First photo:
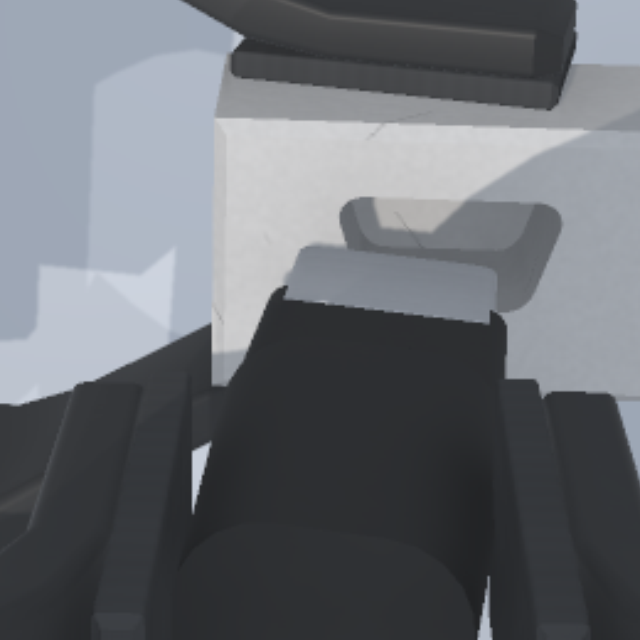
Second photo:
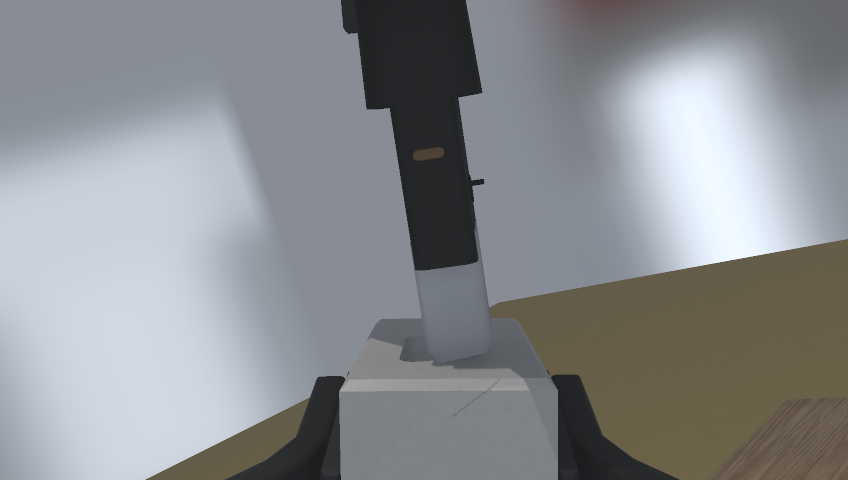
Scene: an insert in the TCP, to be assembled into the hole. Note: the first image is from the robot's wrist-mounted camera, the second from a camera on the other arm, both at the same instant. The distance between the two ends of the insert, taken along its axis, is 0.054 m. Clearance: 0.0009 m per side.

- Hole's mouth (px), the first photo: [448, 255]
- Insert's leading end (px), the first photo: [395, 295]
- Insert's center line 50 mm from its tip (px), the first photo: [328, 597]
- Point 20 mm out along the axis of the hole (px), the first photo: [461, 382]
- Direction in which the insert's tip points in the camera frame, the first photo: [0.13, -0.19, 0.97]
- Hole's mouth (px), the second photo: [438, 347]
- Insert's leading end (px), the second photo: [462, 344]
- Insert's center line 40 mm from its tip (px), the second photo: [412, 9]
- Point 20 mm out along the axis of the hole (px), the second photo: [436, 189]
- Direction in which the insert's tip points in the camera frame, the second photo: [0.15, 0.98, 0.14]
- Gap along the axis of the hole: 1 mm
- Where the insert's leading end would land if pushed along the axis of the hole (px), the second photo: [462, 353]
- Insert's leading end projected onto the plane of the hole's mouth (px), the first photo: [394, 288]
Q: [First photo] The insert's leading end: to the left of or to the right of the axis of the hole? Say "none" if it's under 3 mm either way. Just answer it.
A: Left
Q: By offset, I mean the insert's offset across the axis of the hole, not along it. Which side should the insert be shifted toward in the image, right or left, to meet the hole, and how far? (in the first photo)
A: Right, 4 mm
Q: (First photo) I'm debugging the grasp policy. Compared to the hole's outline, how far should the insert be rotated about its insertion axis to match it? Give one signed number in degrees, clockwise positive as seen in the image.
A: -3°
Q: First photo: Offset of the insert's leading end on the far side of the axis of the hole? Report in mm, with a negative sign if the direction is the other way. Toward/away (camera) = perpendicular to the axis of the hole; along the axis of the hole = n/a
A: 3
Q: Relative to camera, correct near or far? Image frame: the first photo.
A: Near
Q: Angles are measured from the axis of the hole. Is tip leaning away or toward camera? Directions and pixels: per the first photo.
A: away
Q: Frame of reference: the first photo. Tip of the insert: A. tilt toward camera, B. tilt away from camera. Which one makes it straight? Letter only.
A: A
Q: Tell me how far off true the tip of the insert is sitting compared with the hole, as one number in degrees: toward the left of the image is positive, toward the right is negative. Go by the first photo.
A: -4°
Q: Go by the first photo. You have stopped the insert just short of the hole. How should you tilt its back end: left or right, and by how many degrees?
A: Right, 4°
